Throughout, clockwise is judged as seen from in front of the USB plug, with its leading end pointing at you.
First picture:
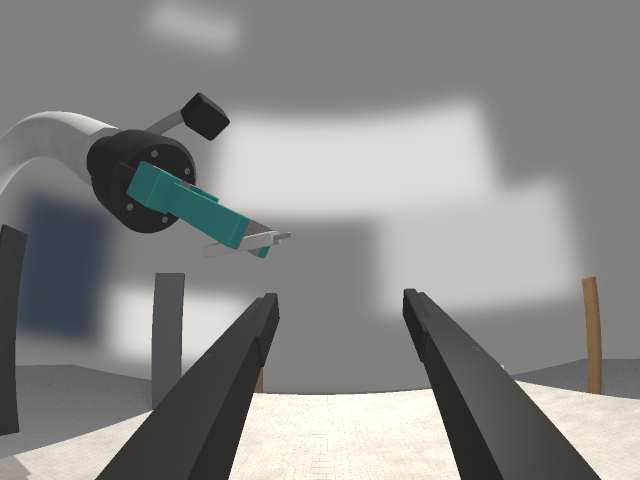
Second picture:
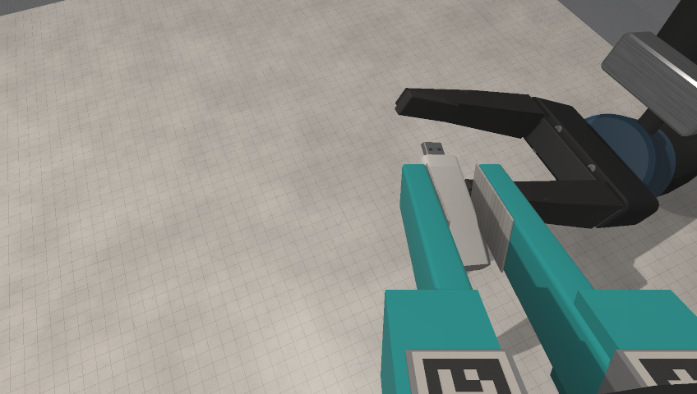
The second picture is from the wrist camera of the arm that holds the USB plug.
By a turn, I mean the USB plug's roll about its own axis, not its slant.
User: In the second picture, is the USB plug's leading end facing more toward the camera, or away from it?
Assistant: Away
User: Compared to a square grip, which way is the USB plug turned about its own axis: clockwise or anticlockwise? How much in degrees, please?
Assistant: 19° anticlockwise
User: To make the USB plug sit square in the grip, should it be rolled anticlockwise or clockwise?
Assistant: Clockwise
